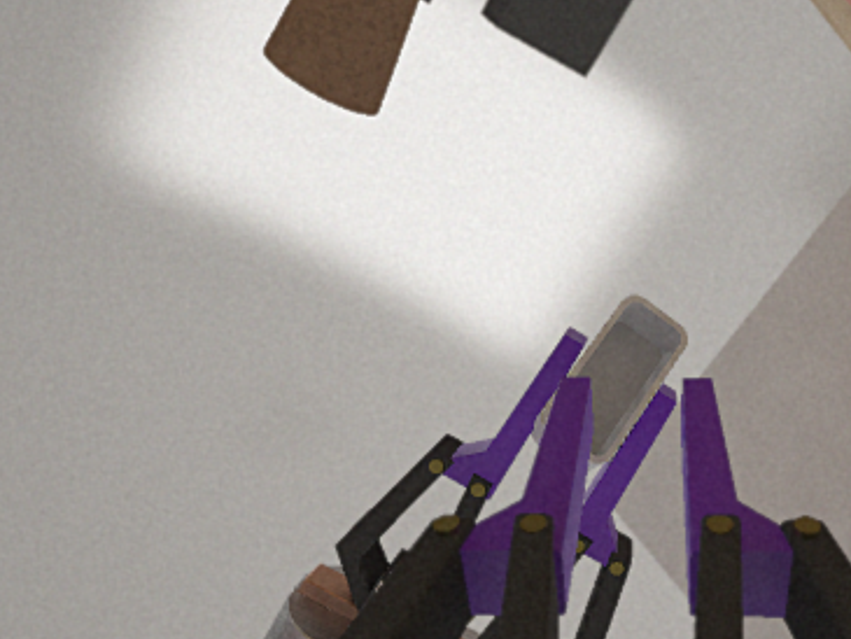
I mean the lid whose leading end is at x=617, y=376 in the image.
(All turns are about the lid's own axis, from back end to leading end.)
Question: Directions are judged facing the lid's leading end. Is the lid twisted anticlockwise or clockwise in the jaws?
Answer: Clockwise

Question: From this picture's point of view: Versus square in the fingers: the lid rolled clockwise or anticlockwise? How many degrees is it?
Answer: Clockwise, 5.1 degrees

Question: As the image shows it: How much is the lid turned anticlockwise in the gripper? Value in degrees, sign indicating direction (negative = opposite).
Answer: -5.1
